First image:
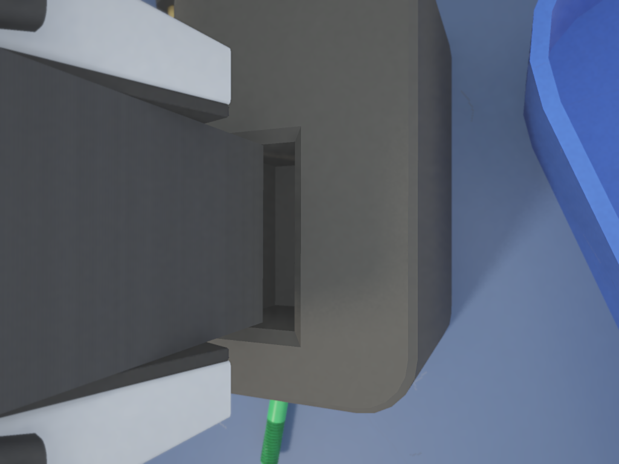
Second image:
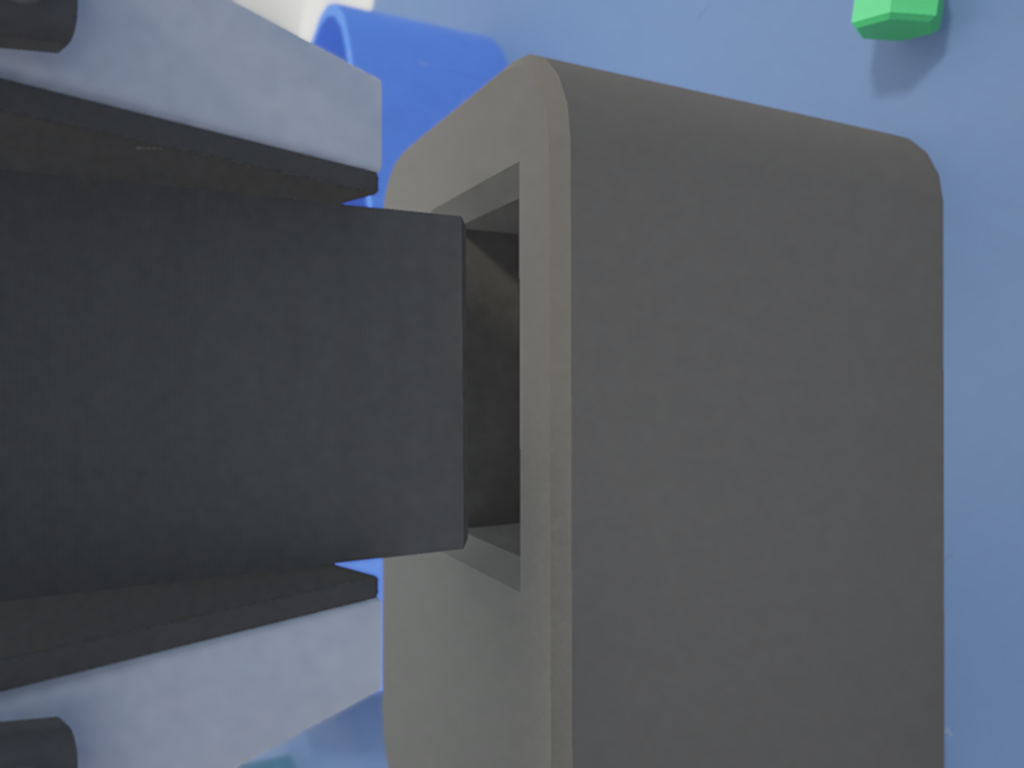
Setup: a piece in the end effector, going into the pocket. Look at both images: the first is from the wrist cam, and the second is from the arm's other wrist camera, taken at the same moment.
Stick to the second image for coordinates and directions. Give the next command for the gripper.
It's lined up and straight, so guide it straight in.
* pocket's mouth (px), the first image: (246, 236)
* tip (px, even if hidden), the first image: (231, 233)
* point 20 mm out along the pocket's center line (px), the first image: (166, 237)
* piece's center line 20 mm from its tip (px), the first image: (142, 232)
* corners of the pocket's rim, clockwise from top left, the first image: (206, 146), (289, 139), (289, 333), (205, 326)
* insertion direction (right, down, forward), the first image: [0.39, 0.00, 0.92]
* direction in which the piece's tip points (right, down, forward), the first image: [0.39, 0.01, 0.92]
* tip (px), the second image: (442, 382)
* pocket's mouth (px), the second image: (470, 377)
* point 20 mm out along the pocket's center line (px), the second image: (247, 377)
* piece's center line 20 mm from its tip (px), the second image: (207, 384)
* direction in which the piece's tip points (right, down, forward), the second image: [0.89, -0.01, 0.46]
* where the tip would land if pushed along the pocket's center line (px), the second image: (474, 382)
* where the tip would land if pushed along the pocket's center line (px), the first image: (241, 233)
